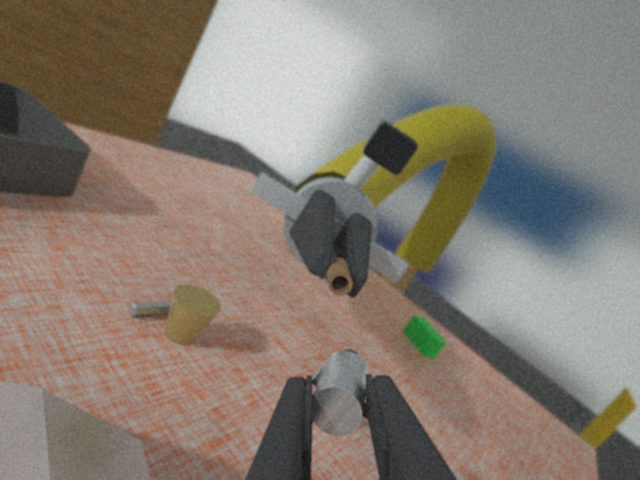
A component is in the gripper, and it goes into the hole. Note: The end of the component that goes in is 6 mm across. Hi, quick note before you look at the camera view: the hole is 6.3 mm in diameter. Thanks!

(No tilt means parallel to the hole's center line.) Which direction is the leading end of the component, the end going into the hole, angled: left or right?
right
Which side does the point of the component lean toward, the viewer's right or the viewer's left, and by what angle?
The viewer's right, 10.8°
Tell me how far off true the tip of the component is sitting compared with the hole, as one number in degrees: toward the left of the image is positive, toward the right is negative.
-10.8°
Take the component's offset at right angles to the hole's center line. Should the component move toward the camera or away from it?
toward
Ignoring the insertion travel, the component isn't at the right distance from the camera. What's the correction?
Bring it closer to the camera.
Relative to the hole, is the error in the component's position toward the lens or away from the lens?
Away from the lens
